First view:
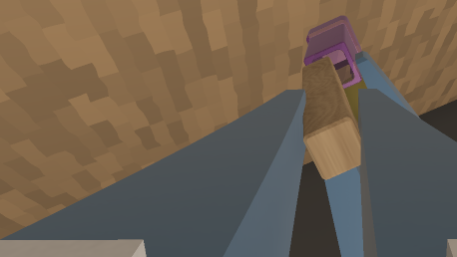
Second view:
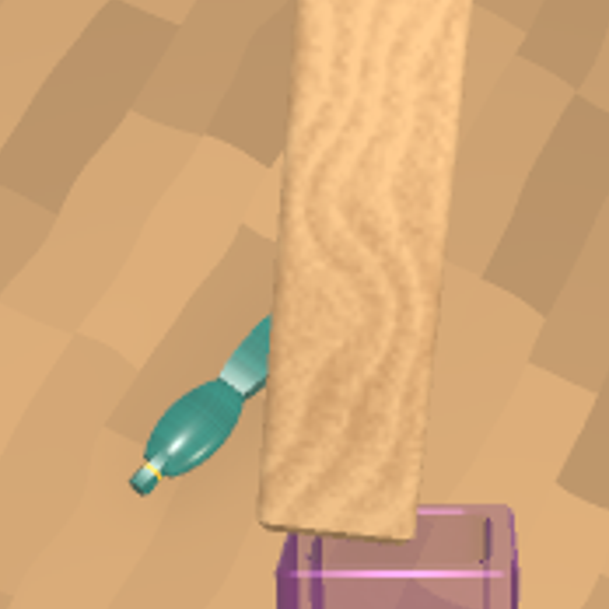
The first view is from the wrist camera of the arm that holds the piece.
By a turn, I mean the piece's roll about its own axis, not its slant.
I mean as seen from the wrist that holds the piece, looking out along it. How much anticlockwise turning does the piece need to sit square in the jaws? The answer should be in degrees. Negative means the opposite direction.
-23
